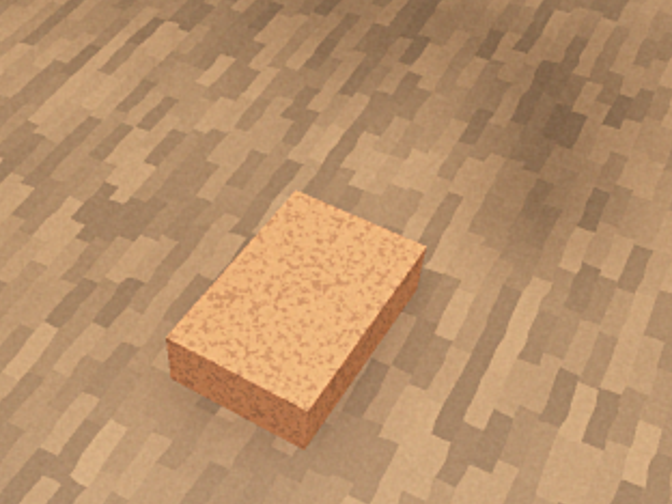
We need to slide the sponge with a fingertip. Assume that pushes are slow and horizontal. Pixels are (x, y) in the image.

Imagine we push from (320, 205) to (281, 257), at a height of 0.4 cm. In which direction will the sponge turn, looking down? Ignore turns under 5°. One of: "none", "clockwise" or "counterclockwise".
counterclockwise
